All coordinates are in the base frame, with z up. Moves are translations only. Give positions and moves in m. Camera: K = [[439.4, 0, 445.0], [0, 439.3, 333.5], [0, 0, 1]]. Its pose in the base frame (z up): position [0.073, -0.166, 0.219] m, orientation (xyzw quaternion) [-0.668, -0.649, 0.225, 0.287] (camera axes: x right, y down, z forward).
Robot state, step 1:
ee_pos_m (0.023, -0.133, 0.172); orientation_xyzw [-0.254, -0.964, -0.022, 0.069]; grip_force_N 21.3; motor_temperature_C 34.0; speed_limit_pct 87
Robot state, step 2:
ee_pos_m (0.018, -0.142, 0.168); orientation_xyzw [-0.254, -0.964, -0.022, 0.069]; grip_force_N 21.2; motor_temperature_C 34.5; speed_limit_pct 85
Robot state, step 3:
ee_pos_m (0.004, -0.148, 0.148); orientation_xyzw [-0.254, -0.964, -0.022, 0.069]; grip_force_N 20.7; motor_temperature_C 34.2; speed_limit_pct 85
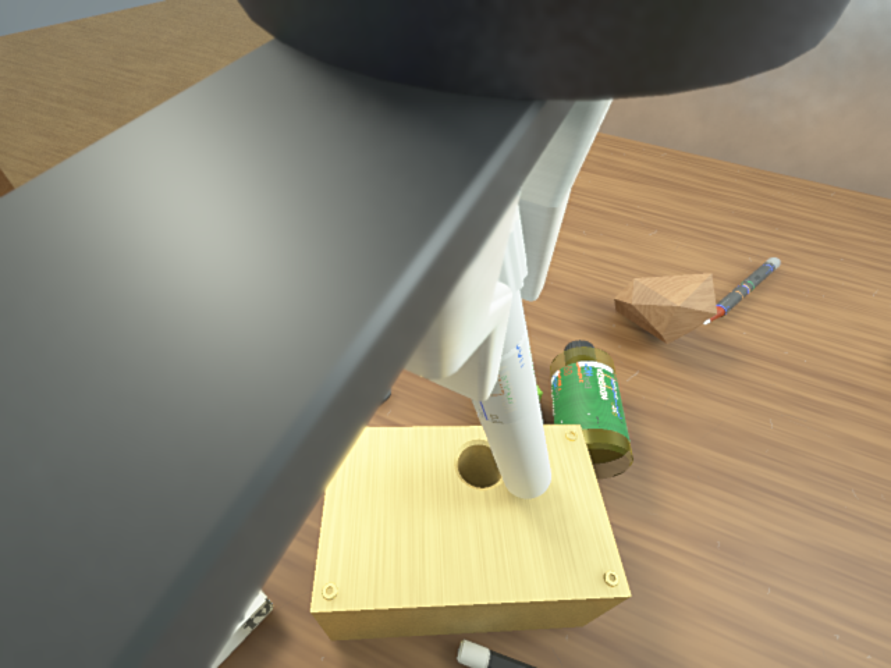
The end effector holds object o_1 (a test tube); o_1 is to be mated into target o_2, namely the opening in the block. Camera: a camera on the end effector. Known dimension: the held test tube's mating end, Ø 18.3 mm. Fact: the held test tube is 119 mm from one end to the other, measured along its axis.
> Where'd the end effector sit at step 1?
(0.023, -0.133, 0.172)
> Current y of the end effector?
-0.148 m
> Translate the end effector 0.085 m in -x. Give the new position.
(-0.081, -0.148, 0.148)
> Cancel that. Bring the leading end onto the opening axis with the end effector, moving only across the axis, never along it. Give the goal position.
(-0.004, -0.164, 0.148)
